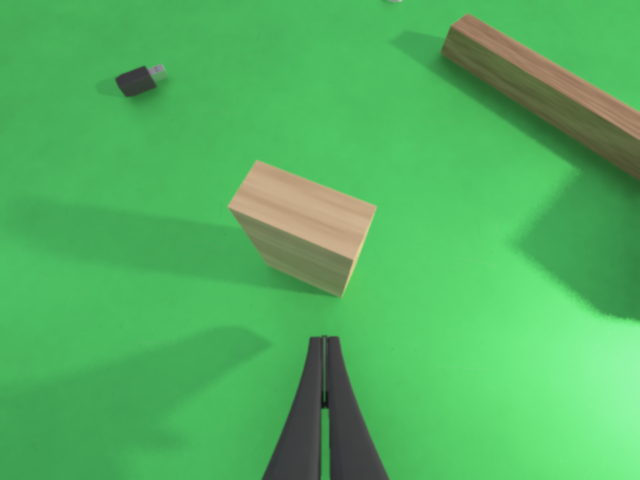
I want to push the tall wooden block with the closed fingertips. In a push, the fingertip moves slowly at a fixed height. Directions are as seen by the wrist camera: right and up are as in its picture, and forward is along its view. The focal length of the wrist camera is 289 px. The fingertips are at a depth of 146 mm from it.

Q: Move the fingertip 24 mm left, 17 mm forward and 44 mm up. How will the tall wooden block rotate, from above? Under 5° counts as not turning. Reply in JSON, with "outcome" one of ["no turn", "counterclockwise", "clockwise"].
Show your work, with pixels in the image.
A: The push goes from (324, 343) to (281, 254).
In the image, it goes mostly up.
The center of mass is at (307, 243). Projected to the push's height, it's at (309, 254).
The push's line passes left of the center of mass.
Pushing up, left of the center of mass, turns it clockwise.
Answer: {"outcome": "clockwise"}

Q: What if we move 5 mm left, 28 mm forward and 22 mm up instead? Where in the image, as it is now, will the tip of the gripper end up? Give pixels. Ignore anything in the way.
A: (315, 289)

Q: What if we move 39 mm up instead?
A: (324, 266)
